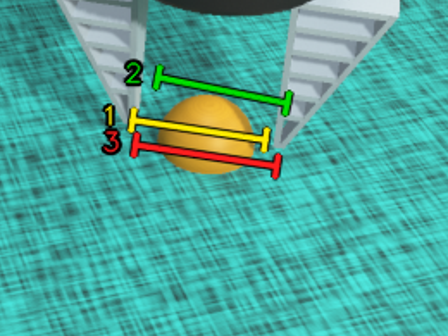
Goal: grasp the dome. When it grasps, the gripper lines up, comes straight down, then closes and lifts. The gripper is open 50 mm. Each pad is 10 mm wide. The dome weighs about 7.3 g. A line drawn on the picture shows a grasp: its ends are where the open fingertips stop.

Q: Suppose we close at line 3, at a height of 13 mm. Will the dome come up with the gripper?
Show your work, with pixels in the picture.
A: Open fingertips: (135, 144) and (276, 166)
Way in: clear.
Between the pads: nothing. They close 7 mm to the side of it.
Answer: No.
